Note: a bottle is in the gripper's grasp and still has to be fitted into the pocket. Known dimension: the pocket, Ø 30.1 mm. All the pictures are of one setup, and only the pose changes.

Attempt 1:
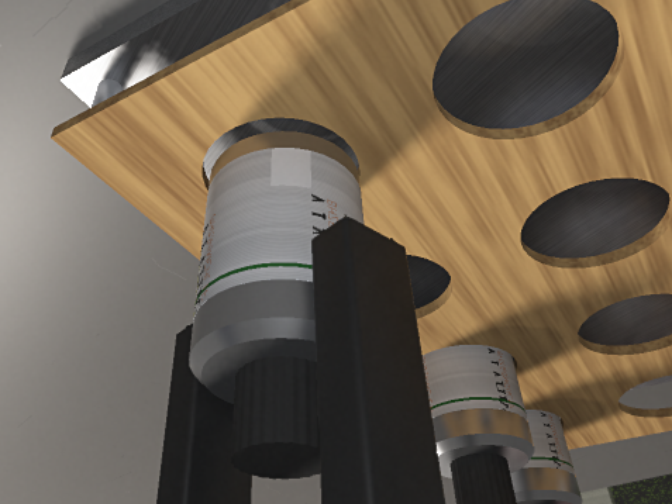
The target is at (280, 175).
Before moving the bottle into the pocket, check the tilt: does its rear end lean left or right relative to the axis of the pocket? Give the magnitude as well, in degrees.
0°
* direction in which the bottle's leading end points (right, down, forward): [0.01, -0.73, 0.69]

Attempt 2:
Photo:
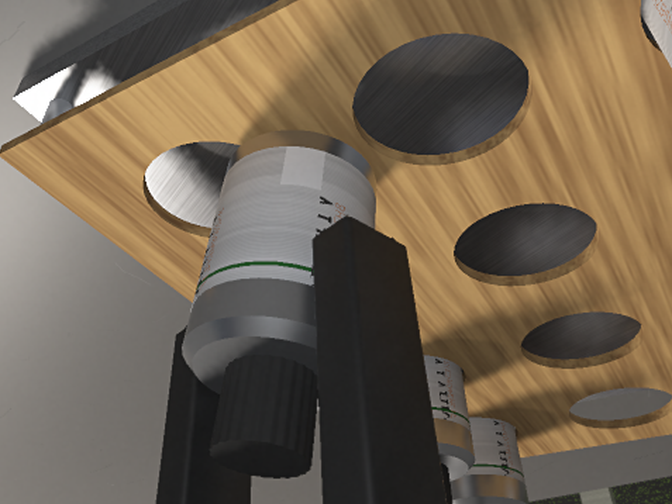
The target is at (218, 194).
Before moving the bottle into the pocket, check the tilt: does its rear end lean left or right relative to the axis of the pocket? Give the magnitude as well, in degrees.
5° left
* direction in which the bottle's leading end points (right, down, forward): [0.13, -0.73, 0.67]

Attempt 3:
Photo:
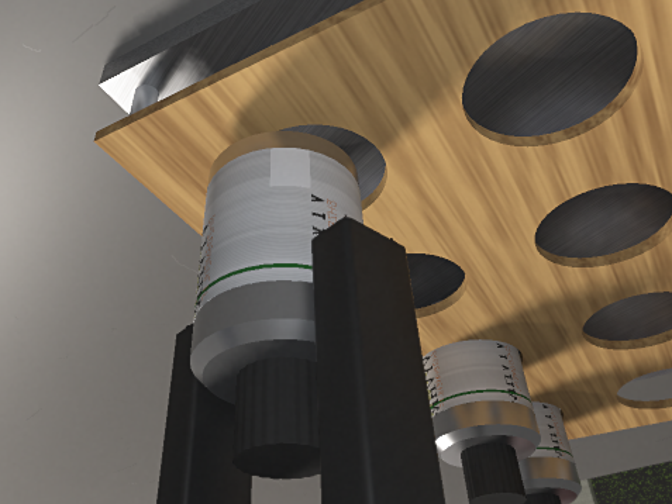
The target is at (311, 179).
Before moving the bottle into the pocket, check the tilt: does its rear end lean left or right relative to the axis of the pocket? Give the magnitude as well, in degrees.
0°
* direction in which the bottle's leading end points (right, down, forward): [0.00, -0.73, 0.68]

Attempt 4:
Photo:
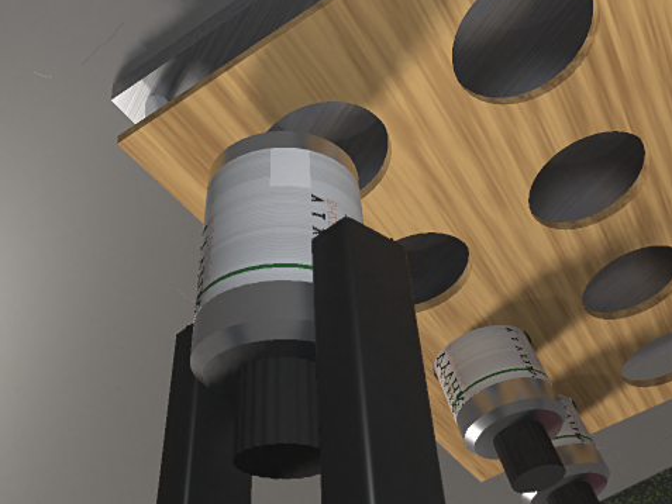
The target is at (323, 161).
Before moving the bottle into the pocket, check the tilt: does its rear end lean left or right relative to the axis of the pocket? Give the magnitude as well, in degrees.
11° left
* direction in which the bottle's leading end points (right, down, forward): [0.00, -0.73, 0.68]

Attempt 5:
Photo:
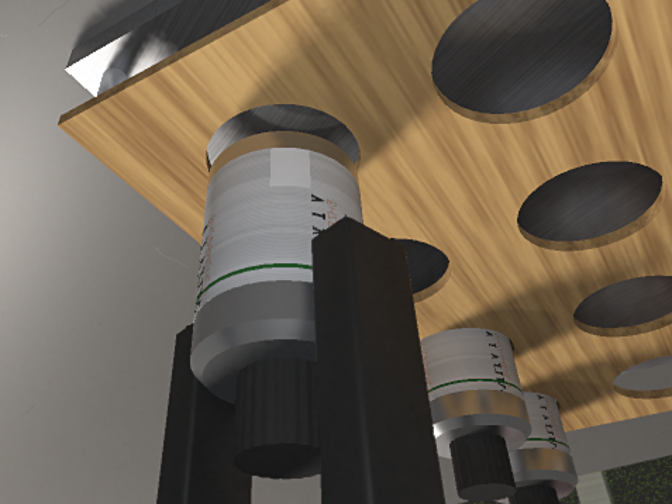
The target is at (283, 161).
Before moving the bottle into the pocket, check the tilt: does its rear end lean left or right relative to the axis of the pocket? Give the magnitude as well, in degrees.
0°
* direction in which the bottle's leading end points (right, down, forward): [0.00, -0.73, 0.68]

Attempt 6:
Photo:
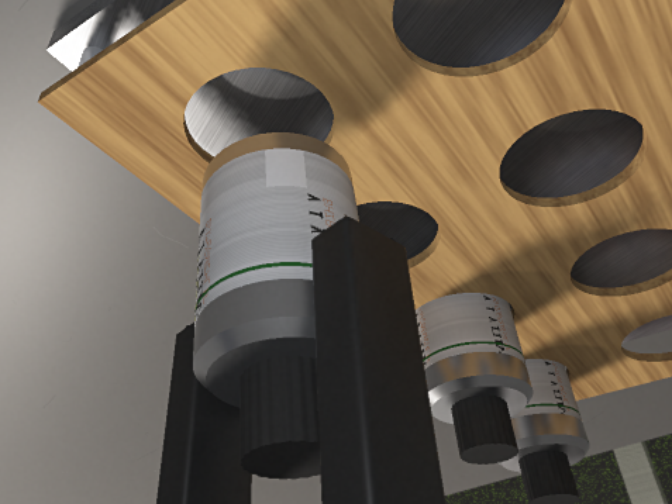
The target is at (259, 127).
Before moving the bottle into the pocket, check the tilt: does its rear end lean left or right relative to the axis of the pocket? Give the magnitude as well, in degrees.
2° right
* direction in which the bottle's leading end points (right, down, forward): [-0.04, -0.72, 0.69]

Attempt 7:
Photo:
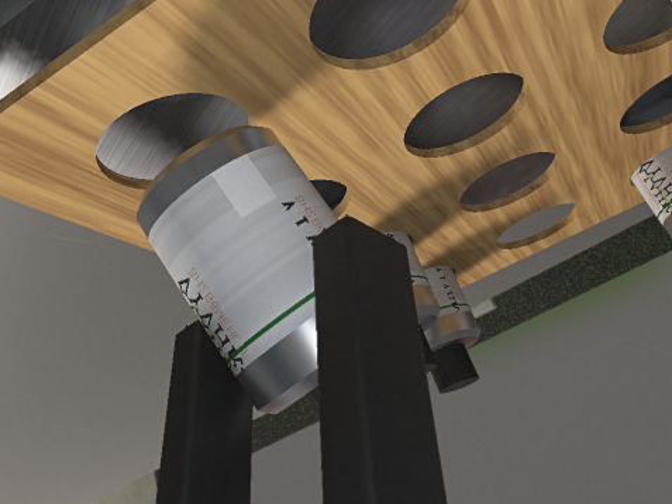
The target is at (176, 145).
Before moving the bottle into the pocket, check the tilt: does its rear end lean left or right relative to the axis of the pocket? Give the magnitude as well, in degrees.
18° right
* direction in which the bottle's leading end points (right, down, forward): [-0.57, -0.78, 0.26]

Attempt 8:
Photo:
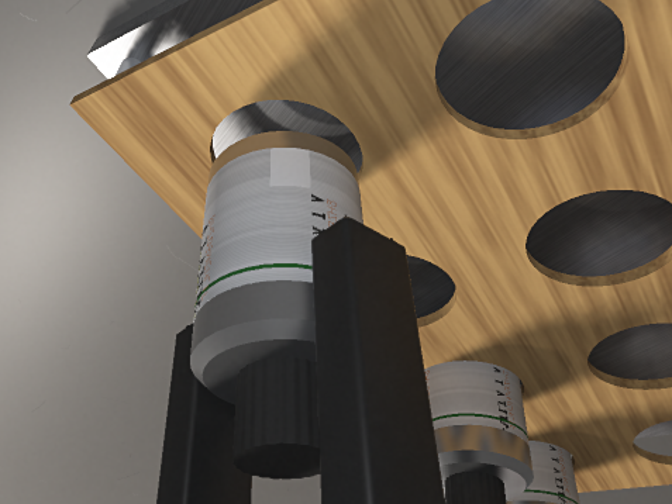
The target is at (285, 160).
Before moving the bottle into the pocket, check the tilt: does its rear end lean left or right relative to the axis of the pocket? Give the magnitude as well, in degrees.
7° right
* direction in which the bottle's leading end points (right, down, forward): [0.00, -0.73, 0.68]
